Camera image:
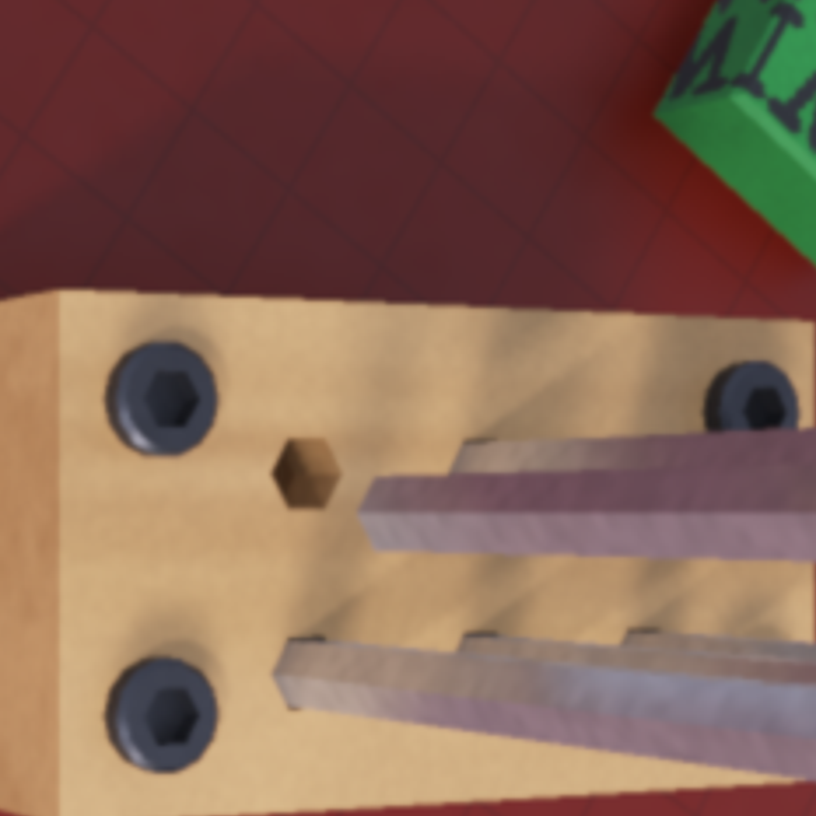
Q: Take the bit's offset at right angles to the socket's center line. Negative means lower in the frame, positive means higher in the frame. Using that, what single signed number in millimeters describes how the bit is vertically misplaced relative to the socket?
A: -2 mm
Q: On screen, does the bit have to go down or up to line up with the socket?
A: Up
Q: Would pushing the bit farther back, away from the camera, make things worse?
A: No
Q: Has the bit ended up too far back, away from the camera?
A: No
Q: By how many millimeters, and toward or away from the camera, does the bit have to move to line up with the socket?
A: 5 mm away from the camera.
